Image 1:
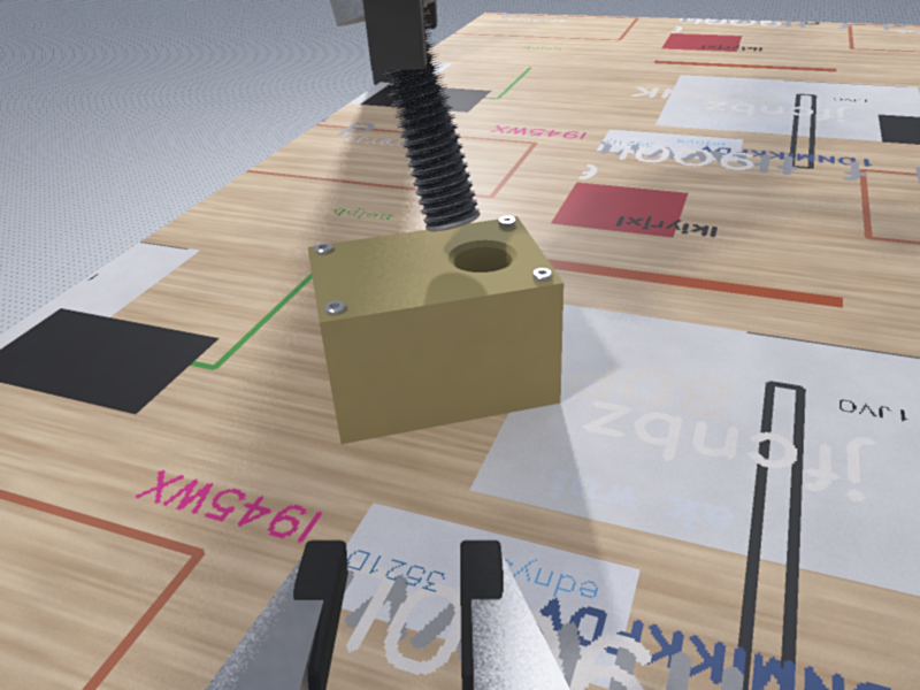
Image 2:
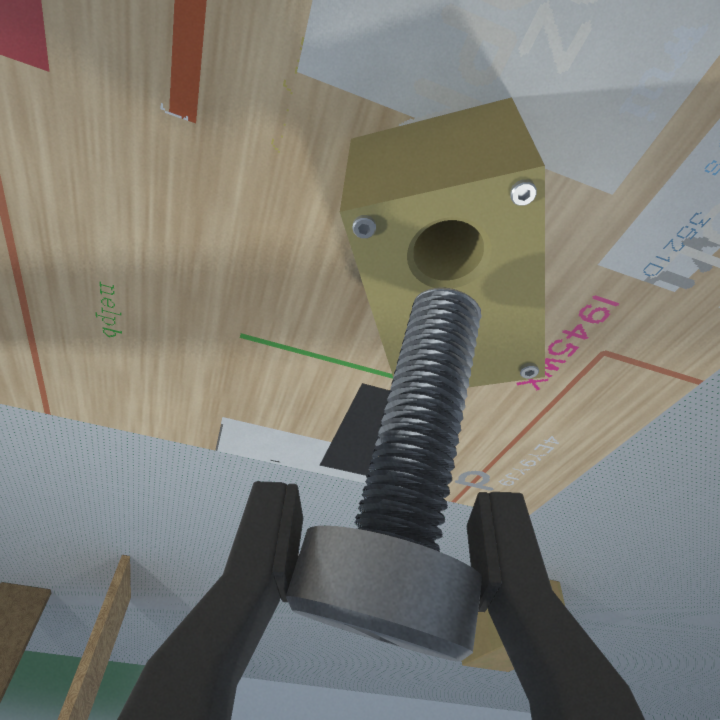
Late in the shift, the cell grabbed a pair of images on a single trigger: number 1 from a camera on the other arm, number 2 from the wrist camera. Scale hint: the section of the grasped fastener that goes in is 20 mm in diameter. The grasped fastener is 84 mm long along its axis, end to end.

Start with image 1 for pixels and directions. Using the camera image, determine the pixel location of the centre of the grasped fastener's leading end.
x=453, y=222
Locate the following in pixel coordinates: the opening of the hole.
x=482, y=255
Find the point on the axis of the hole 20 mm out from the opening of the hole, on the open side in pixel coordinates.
x=480, y=202
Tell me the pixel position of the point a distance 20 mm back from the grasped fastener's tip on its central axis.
x=437, y=164
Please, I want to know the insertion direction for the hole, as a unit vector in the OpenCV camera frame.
[0.05, 0.83, 0.56]
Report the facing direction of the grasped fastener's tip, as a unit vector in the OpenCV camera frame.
[0.25, 0.90, 0.35]
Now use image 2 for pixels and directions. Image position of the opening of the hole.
x=448, y=255
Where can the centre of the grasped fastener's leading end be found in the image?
x=446, y=309
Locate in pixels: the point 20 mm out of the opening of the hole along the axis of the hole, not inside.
x=454, y=299
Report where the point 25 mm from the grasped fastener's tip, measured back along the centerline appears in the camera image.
x=430, y=384
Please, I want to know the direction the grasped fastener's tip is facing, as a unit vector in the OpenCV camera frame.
[0.26, -0.83, 0.50]
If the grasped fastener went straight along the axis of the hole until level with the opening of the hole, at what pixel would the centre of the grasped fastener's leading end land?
x=443, y=282
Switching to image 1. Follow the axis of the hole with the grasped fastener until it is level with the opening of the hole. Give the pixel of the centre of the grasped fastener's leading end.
x=455, y=256
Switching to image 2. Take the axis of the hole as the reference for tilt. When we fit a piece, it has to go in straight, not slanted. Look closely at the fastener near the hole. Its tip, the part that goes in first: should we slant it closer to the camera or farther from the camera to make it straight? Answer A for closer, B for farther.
B
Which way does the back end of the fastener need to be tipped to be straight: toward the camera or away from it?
The back end needs to be tipped toward the camera.
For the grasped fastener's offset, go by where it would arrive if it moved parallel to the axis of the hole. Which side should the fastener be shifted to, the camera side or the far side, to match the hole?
The camera side, 9.1 mm.
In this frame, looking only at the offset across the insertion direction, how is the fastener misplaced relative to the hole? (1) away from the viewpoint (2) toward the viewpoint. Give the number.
1
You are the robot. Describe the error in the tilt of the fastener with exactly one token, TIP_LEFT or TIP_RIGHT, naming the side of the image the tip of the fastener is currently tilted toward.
TIP_RIGHT
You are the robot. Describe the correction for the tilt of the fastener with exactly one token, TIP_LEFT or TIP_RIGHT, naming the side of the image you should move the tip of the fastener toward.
TIP_LEFT
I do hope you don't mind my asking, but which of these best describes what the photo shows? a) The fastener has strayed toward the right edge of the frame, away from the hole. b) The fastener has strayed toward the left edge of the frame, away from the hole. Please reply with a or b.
b
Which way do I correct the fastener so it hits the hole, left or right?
right
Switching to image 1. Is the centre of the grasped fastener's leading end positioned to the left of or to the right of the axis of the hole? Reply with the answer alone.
left
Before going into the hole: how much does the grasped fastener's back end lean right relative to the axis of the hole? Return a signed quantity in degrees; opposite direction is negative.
-11.7
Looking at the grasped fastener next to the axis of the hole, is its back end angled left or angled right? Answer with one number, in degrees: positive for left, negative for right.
+11.7
